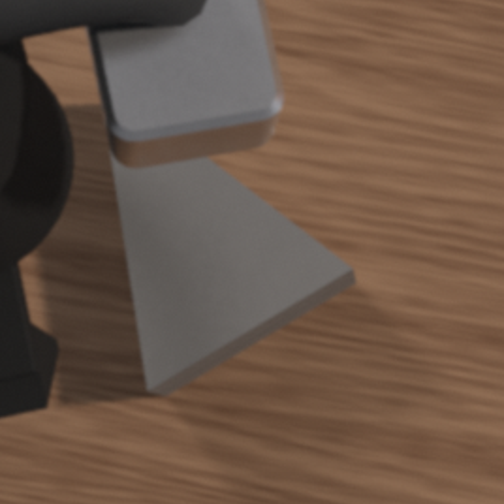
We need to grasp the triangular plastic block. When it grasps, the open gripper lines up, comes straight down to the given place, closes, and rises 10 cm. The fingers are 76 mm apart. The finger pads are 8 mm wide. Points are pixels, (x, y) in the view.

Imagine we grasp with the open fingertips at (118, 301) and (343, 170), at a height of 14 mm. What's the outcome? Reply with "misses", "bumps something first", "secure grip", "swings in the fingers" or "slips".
secure grip
